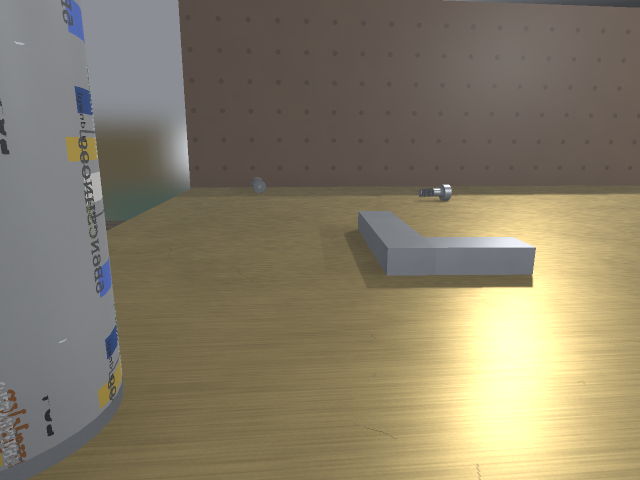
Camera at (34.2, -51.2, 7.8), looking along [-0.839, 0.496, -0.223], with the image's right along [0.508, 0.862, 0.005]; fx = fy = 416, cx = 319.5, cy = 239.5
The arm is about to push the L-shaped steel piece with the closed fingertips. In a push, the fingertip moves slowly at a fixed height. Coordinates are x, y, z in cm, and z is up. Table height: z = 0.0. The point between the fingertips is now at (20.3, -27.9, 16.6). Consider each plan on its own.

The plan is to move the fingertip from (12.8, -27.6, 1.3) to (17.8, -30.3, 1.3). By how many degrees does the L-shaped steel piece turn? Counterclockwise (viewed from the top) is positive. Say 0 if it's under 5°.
-10

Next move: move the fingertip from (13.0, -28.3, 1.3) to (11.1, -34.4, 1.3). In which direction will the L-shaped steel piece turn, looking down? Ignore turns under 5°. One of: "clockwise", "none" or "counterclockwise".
clockwise

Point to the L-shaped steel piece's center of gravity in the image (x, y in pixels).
(411, 241)

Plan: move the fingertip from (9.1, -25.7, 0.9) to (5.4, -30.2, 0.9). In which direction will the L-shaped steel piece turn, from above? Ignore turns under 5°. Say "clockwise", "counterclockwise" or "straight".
counterclockwise

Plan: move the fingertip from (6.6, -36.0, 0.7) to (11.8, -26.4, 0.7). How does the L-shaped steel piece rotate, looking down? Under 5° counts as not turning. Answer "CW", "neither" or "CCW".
CW

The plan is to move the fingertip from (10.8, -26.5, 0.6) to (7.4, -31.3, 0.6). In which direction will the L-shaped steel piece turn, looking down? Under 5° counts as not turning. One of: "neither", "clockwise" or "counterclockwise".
counterclockwise

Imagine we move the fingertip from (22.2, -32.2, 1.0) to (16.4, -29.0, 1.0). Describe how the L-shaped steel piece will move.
It slides, and turns counterclockwise by about 10° (seen from above).

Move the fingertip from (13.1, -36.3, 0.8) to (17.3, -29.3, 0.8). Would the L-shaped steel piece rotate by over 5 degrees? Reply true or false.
true
